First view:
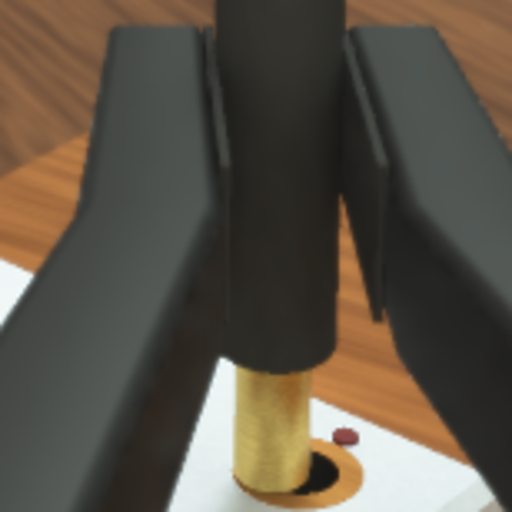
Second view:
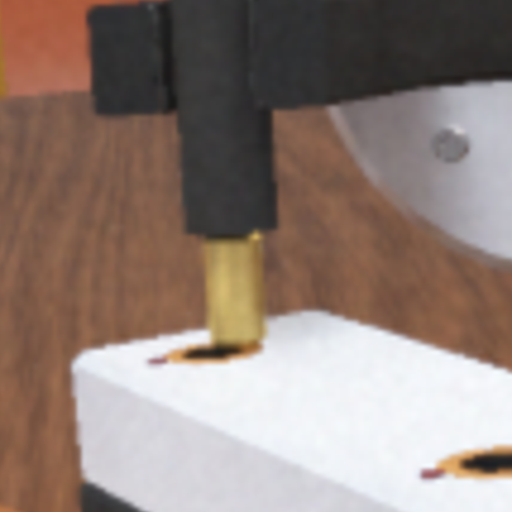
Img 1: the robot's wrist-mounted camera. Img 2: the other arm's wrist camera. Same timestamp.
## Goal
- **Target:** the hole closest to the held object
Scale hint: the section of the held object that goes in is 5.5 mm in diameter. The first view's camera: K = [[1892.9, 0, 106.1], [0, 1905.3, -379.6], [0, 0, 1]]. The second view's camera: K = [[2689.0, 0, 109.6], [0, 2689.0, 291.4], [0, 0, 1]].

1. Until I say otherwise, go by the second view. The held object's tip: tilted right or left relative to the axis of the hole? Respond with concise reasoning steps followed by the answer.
Tip at [238, 346]
30 mm back along its center line: [219, 26]
If it were straight, that would be at [210, 28]
The difference has a component of 8.9 px right
At about 10.85 px/mm, that's 8.9 / 10.85 = 0.8 mm
Its top leans asin(0.8 / 30) = 2° that way, so its tip points left
Answer: Left
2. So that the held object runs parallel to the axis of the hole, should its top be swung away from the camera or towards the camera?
Towards
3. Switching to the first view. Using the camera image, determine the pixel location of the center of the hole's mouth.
[297, 471]
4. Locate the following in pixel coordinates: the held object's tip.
[271, 478]
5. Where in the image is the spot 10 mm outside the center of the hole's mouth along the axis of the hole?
[298, 339]
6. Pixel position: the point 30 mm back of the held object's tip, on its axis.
[278, 84]
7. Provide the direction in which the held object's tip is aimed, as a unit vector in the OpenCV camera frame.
[0.00, 0.98, 0.19]
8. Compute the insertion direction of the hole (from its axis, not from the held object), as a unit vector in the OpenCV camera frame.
[0.00, 0.99, 0.11]
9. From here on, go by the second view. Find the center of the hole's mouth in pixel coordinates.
[213, 352]
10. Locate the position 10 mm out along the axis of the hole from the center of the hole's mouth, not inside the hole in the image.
[204, 248]
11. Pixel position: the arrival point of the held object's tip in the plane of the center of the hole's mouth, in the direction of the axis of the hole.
[239, 349]
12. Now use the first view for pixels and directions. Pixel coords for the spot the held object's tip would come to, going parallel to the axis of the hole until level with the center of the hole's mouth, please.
[271, 482]
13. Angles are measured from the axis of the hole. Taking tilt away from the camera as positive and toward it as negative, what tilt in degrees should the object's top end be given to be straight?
+5°
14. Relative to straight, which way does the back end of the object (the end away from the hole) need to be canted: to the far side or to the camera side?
Far side
